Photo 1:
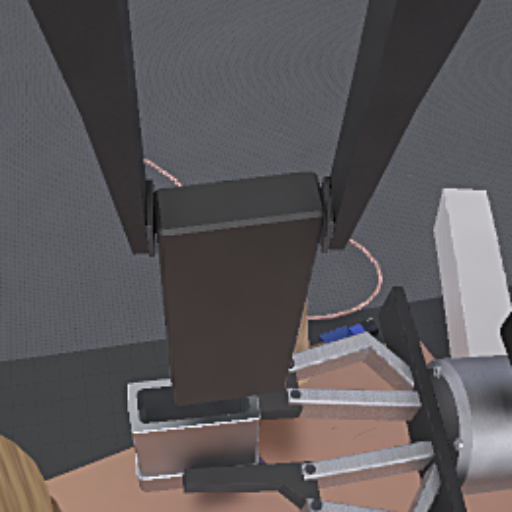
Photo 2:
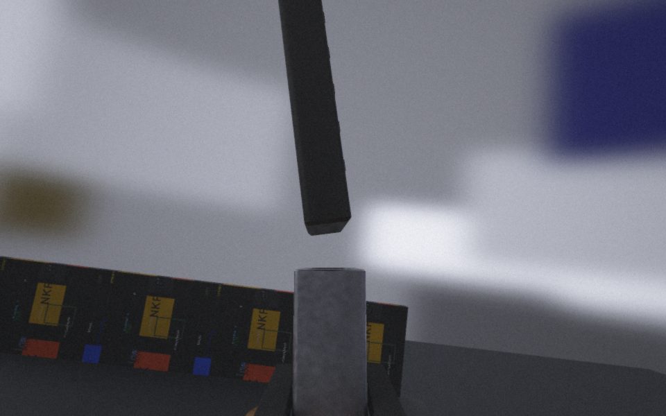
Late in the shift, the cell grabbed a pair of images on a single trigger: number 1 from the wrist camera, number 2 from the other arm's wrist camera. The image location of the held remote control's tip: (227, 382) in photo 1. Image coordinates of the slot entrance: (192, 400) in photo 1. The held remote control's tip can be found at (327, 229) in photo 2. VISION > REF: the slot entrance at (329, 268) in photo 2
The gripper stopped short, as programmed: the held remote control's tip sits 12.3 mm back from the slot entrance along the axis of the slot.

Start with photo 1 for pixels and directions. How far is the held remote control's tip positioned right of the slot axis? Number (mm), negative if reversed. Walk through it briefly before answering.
Tip at (227, 382), slot at (192, 400)
Gap along the axis ≈ 12.3 mm
Pushed straight in, it lands at (227, 399)
Its miss has a component of 34.8 px right
Scale that way ≈ 2.82 px/mm
Offset = 34.8 / 2.82 = 12.3 mm
Answer: 12.3

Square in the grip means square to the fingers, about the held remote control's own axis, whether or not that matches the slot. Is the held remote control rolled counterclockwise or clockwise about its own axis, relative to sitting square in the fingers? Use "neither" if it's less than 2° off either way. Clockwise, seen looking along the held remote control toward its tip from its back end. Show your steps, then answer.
Across its tip, its midline runs from (175, 389) to (279, 375)
Square in the fingers, that would run from (174, 383) to (280, 381)
So it's rolled about 7° counterclockwise
Answer: counterclockwise

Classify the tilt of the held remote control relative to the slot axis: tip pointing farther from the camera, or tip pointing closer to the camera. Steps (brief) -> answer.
If it were straight, the held remote control would be seen about 29° from end-on
It's seen about 22° from end-on
Its back end leans 29 - 22 = 7° closer to the camera, so its tip points farther from the camera
Answer: farther

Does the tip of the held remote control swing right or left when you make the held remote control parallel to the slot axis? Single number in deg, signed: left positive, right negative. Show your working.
Tip at (227, 382)
50 mm back along its center line: (232, 318)
If it were straight, that would be at (228, 300)
The difference has a component of 3.0 px right
At about 3.44 px/mm, that's 3.0 / 3.44 = 0.9 mm
Its back end leans asin(0.9 / 50) = 1° that way, so its tip points left
Answer: -1
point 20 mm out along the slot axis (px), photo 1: (190, 373)
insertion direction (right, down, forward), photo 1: [0.01, 0.60, 0.80]
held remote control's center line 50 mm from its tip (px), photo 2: (308, 83)
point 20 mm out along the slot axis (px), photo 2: (329, 211)
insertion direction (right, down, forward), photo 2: [0.00, 0.99, -0.15]
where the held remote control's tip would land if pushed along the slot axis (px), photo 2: (326, 269)
